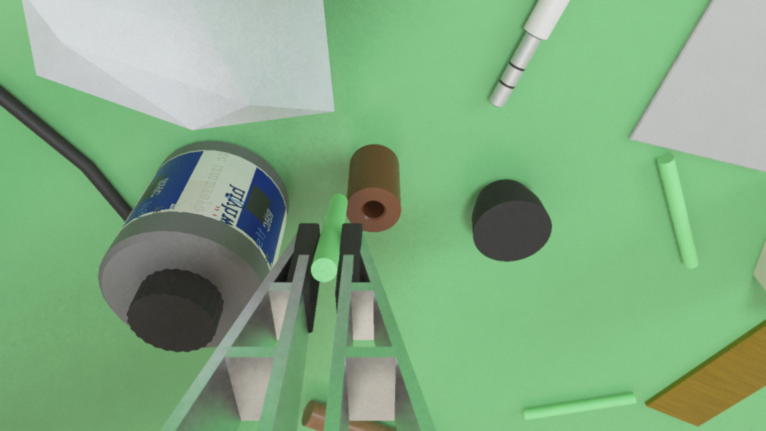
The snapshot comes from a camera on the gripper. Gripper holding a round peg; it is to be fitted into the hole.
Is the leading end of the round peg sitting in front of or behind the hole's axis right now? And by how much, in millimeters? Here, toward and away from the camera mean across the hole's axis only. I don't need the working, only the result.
5 mm in front
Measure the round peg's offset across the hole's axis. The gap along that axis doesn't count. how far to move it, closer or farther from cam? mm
farther, 5 mm
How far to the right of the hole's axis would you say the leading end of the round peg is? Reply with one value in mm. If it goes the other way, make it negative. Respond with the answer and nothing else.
-13
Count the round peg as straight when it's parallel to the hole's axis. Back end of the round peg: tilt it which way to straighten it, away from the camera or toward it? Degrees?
Away from the camera, 21°
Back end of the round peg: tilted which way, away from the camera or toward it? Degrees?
Toward the camera, 21°
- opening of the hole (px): [373, 210]
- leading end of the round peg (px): [338, 202]
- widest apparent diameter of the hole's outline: 22 px
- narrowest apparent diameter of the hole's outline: 17 px
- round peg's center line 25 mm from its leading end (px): [334, 221]
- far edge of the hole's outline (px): [372, 219]
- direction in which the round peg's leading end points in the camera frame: [-0.02, -0.28, 0.96]
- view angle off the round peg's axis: 15 degrees
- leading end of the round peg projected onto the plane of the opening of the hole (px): [339, 197]
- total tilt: 21 degrees
